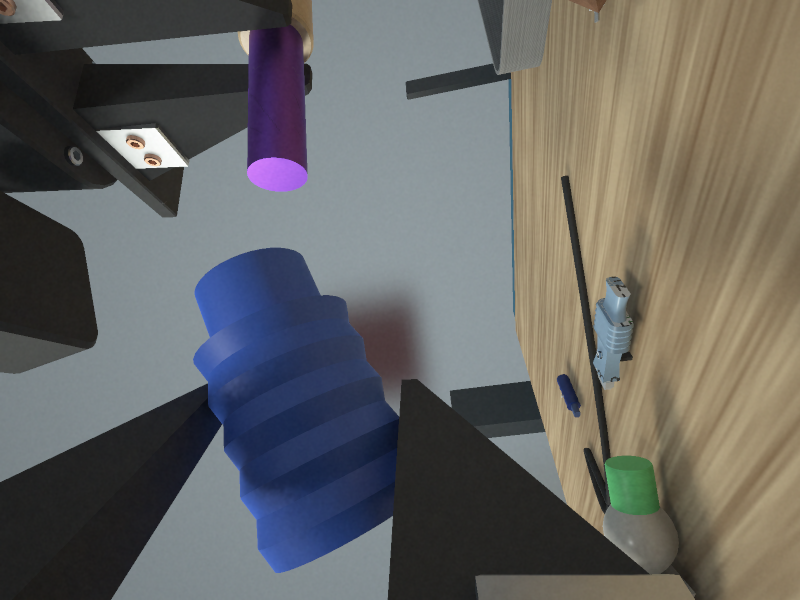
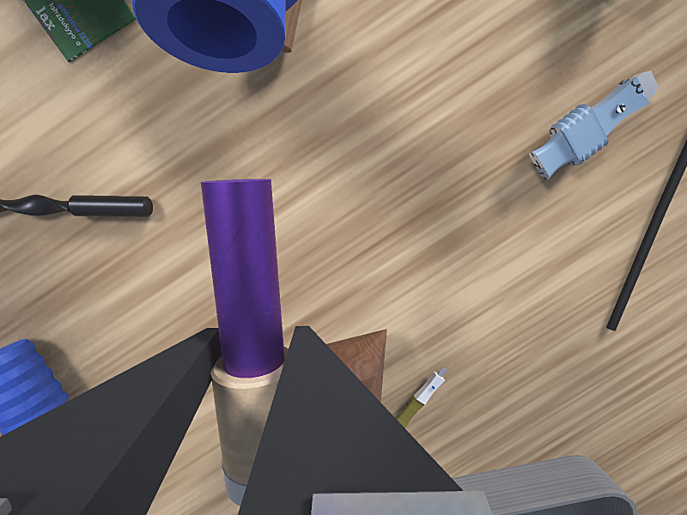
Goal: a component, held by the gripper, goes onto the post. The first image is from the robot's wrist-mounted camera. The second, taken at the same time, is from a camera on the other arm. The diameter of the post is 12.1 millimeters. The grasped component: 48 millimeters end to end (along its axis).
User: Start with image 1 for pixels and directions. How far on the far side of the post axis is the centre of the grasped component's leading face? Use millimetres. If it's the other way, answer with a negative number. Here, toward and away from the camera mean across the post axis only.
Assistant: 2.0
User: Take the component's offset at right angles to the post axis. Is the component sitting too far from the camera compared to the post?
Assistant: Yes
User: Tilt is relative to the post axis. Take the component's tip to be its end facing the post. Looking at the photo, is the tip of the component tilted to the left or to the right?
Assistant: To the left.
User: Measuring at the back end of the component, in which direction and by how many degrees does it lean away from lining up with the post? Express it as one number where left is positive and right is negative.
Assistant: -20°
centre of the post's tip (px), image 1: (277, 175)
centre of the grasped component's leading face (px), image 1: (252, 278)
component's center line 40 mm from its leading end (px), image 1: (334, 478)
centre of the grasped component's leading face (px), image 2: (213, 31)
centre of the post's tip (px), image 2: (236, 180)
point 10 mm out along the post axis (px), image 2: (230, 121)
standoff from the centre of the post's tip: 22.1 mm
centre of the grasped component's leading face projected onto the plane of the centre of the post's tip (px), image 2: (229, 182)
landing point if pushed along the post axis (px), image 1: (253, 179)
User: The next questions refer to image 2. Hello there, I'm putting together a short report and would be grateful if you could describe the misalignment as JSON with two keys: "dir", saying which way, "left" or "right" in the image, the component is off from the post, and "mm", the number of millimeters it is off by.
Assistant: {"dir": "left", "mm": 1.3}
